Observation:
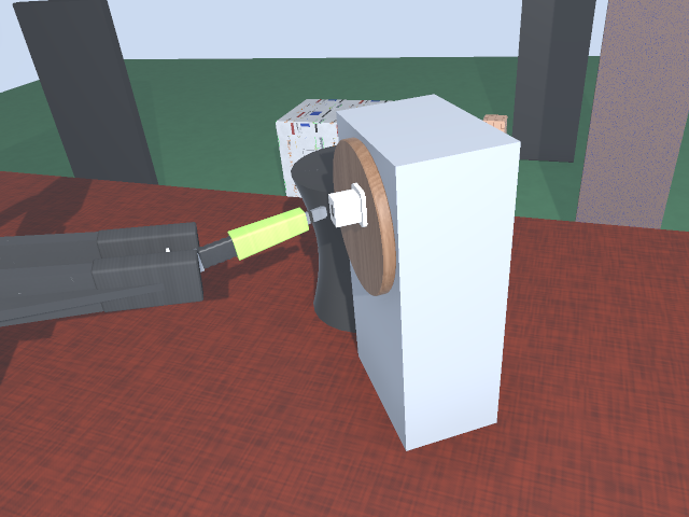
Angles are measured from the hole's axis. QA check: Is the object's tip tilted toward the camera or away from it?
The tip is tilted 4° away from the camera.
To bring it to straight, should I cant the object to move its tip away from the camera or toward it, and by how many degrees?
Tip toward the camera, 4°
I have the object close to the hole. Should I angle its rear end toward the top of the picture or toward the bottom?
Top
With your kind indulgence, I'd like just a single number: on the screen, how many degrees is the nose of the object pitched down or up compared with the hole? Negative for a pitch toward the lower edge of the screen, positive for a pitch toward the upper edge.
+9°
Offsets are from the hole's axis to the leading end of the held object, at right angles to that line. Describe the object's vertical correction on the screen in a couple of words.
Move it down
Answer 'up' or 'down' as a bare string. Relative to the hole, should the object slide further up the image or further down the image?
down
